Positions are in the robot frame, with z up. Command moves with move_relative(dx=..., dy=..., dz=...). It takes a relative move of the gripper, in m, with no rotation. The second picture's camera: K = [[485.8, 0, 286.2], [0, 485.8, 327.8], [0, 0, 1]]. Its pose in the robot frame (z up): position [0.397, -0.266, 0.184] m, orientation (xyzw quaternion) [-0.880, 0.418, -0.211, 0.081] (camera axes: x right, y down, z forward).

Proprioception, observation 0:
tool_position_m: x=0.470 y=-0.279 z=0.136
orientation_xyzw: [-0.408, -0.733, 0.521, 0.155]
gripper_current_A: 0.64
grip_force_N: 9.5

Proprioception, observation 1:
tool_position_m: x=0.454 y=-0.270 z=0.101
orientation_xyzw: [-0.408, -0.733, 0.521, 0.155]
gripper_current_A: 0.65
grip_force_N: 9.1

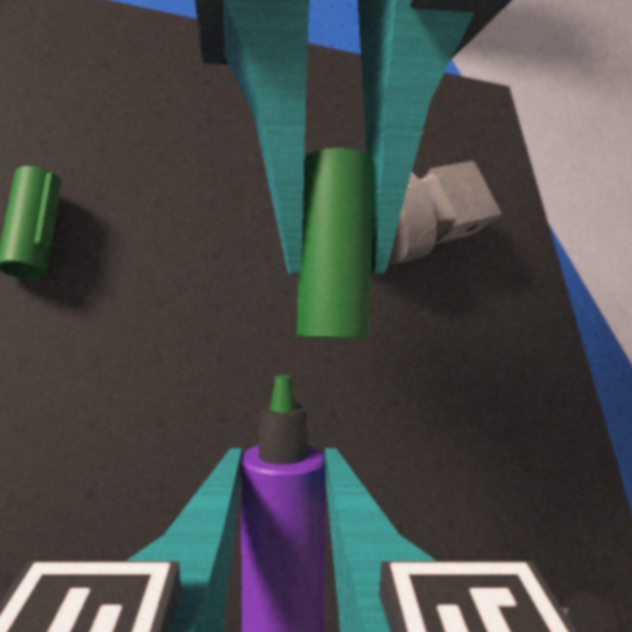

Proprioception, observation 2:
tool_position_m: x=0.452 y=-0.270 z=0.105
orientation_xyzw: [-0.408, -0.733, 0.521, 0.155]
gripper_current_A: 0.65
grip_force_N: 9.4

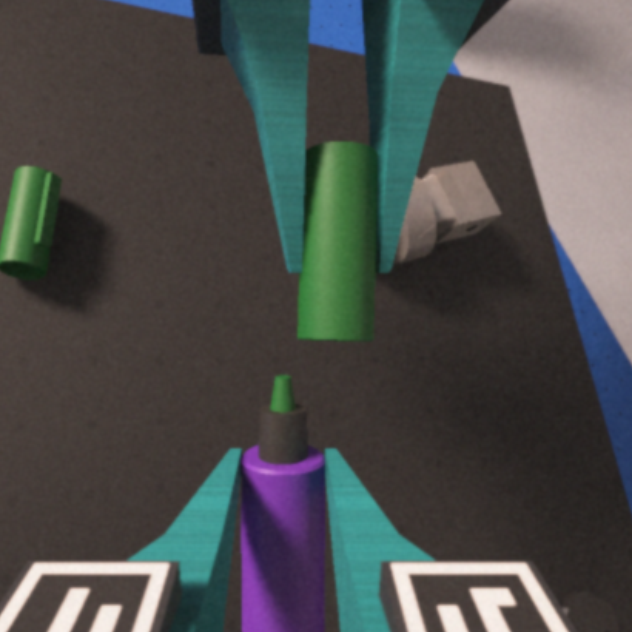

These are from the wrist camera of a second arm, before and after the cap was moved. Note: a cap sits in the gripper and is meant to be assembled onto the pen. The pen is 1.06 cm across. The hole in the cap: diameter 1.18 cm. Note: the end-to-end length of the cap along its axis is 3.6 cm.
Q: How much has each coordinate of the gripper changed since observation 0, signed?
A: x=-0.018 y=0.009 z=-0.031
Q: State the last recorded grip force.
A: 9.4 N
